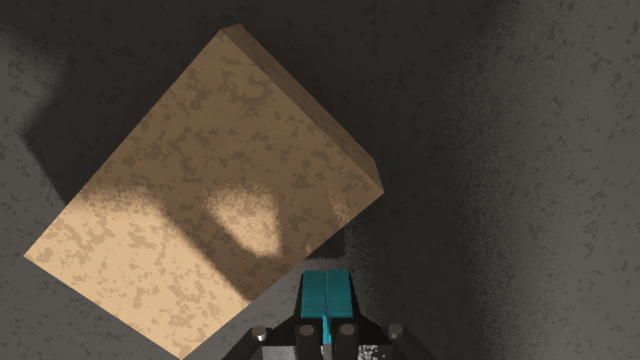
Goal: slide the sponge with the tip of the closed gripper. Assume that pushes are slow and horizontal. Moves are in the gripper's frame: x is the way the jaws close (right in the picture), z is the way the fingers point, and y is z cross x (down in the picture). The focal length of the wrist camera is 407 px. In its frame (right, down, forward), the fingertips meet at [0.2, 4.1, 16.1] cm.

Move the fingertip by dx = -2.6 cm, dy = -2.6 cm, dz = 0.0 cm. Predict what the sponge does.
It slides along with almost no turn.

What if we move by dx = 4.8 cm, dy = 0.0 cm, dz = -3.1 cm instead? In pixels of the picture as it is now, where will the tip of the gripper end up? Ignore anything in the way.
[475, 342]

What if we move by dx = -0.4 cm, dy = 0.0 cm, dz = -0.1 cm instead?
[315, 285]
